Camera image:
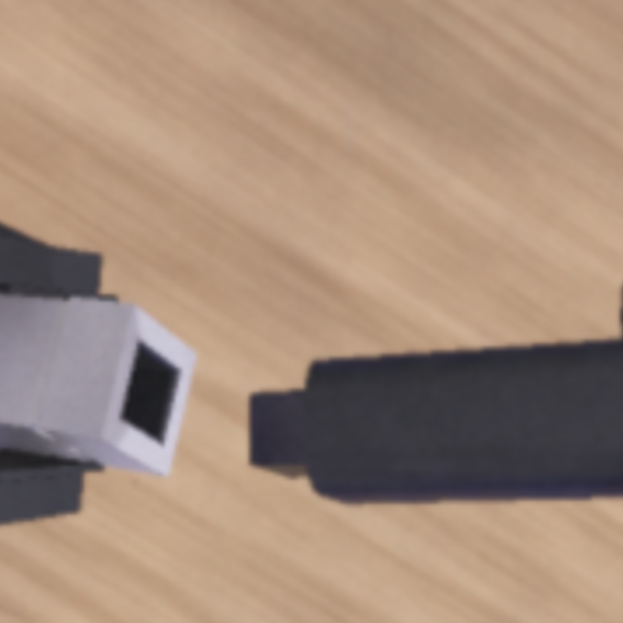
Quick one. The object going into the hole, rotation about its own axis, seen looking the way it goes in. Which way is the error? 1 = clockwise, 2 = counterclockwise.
2
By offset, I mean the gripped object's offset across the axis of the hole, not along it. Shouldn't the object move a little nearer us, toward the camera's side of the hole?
No
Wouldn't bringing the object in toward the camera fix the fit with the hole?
No
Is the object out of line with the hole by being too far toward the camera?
Yes
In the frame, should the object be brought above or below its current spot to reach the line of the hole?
Above
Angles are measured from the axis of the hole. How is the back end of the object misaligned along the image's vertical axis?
Tilted up
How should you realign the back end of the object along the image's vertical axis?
Tilt it down
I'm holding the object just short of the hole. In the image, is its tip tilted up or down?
Down
